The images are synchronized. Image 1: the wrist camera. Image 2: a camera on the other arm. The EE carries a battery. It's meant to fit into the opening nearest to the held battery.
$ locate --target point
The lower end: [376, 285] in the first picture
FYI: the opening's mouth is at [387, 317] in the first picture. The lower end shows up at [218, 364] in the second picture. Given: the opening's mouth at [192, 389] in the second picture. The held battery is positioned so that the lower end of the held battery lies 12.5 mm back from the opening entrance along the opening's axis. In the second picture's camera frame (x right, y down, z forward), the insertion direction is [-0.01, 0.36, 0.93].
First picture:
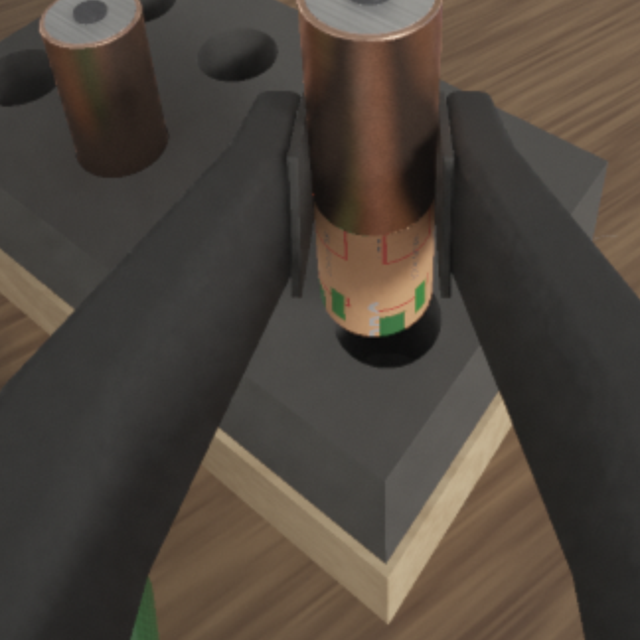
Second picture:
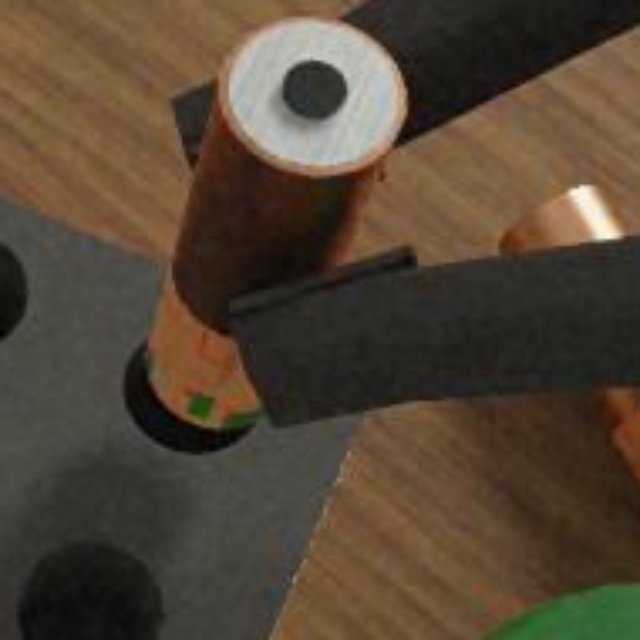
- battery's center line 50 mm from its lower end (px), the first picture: [372, 92]
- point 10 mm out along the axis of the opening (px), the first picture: [387, 286]
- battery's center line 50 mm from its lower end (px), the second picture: [280, 185]
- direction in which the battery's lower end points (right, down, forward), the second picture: [-0.01, 0.36, 0.93]
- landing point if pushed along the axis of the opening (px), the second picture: [205, 399]
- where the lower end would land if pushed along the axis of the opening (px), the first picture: [376, 324]
